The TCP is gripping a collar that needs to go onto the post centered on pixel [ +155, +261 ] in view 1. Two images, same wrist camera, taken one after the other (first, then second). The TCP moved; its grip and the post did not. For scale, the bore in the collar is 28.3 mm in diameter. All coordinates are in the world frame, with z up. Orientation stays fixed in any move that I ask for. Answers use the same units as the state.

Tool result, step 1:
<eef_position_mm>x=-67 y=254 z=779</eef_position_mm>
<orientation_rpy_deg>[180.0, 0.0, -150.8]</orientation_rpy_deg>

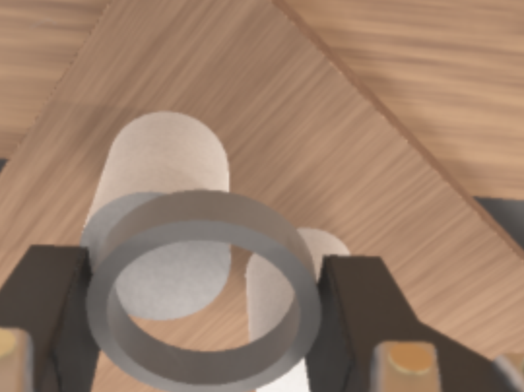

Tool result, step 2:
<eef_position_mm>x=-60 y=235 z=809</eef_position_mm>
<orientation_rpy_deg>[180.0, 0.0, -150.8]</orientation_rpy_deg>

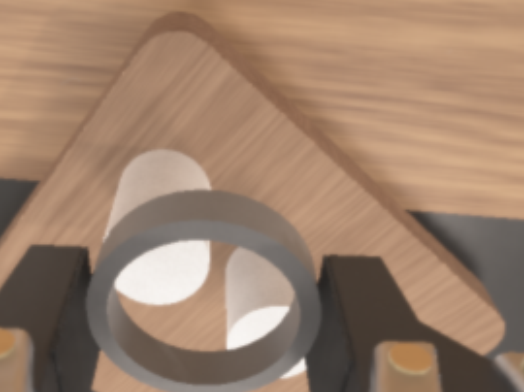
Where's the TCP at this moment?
x=-60 y=235 z=809
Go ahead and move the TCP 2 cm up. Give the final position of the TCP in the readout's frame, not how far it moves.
x=-60 y=235 z=829
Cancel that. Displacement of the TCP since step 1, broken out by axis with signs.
x=7 y=-19 z=30
